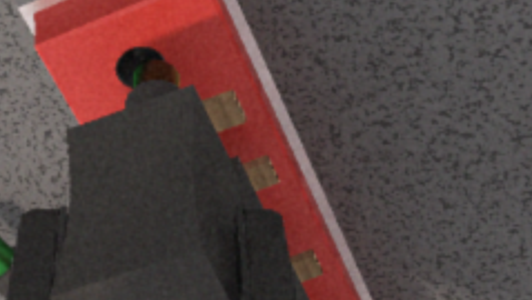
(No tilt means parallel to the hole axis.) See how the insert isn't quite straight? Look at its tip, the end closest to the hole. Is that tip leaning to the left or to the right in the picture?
Right
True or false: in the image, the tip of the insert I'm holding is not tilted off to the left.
True
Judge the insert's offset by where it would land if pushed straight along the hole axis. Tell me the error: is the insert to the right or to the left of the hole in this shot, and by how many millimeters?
To the right, 2.3 millimeters
